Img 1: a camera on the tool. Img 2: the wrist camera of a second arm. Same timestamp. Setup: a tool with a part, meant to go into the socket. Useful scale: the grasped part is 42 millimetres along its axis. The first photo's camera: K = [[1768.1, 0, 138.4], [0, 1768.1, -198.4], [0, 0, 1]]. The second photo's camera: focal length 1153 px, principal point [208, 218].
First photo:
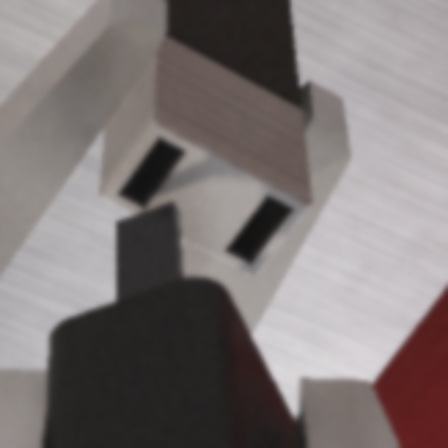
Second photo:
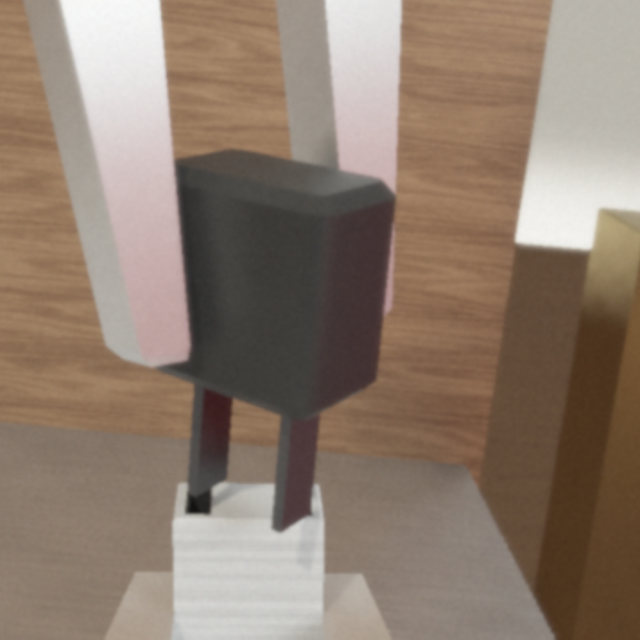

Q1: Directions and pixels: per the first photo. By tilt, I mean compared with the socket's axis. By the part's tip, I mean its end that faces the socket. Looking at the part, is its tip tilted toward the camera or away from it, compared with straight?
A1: toward
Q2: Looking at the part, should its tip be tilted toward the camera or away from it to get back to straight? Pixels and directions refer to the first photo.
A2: away
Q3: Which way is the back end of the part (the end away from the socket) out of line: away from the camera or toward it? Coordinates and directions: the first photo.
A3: Away from the camera
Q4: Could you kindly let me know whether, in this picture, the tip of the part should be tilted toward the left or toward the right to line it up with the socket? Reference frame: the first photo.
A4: The tip should be tilted toward the right.
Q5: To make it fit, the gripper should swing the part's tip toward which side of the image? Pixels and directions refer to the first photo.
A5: Right
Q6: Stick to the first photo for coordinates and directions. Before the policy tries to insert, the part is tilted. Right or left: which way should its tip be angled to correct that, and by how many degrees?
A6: Right, 3 degrees
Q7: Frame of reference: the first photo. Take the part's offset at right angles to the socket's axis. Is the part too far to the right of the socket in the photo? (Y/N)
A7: N
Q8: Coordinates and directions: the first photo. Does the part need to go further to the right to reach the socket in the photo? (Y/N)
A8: Y
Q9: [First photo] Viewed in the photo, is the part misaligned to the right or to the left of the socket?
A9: Left
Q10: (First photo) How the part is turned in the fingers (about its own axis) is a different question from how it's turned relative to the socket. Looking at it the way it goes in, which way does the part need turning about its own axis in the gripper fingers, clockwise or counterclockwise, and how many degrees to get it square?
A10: 23° clockwise
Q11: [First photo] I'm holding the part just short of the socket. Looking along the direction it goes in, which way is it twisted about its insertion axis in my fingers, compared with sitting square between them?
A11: Counterclockwise
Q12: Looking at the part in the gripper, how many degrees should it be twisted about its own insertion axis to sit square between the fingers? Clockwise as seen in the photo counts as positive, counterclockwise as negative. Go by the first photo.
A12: 23°
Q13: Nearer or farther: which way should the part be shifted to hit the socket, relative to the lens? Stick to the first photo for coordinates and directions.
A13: Nearer
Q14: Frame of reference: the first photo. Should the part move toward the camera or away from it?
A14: toward
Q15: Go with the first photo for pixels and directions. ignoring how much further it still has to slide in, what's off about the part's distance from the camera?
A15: it's too far
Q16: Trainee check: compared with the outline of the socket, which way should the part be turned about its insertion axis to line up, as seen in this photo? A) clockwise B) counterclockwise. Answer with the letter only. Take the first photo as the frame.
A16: B
